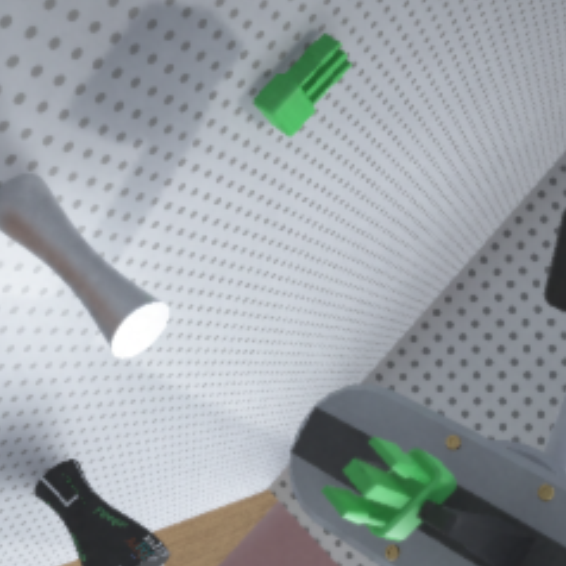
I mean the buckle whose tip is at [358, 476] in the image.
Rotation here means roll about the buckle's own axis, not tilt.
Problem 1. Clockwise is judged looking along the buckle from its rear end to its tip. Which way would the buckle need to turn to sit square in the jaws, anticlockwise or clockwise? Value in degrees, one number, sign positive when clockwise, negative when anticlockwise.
18

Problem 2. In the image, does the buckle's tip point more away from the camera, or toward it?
Toward

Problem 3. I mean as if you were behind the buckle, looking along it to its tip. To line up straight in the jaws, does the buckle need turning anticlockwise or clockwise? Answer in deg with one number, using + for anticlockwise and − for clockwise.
-18

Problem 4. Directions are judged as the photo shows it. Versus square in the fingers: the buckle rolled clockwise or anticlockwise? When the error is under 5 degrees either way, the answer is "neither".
Clockwise
